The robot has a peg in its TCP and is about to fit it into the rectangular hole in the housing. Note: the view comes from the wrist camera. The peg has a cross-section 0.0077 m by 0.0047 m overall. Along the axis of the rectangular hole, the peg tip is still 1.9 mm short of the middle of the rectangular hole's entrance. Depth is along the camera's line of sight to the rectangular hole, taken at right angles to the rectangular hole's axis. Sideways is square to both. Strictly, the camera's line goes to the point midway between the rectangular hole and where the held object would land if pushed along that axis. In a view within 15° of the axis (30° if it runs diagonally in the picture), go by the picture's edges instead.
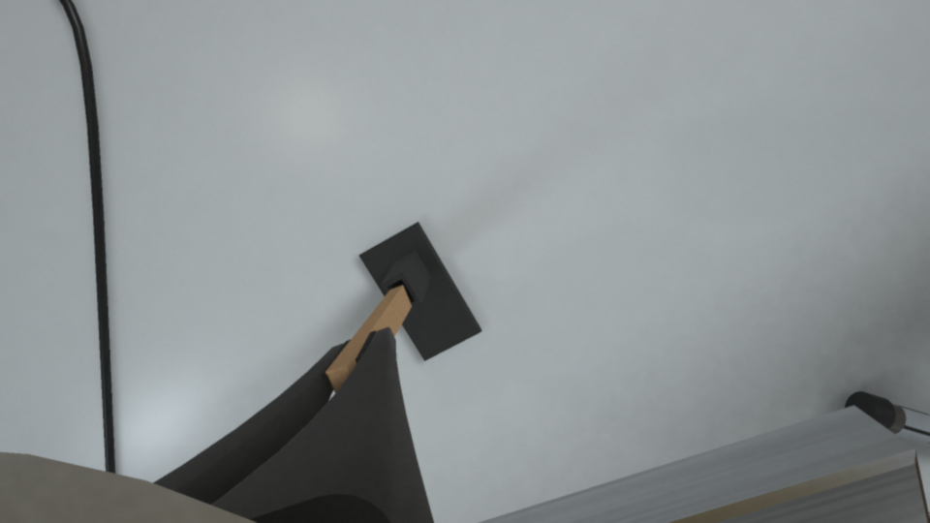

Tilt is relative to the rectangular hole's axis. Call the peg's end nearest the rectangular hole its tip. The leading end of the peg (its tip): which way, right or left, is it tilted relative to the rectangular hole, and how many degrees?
Right, 3°
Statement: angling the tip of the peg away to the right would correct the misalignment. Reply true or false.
false
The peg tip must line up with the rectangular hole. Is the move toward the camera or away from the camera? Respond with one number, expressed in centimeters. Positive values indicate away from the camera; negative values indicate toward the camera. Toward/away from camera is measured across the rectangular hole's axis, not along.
-0.04
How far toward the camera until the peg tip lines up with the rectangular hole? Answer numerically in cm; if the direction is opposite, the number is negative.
0.04
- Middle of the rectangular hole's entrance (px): (401, 294)
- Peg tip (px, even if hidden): (401, 297)
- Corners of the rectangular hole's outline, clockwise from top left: (386, 287), (401, 279), (415, 301), (400, 308)
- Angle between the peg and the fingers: 3°
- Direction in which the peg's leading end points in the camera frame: [0.06, -0.21, 0.98]
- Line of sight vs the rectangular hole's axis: 19°
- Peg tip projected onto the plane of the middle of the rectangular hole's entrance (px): (402, 295)
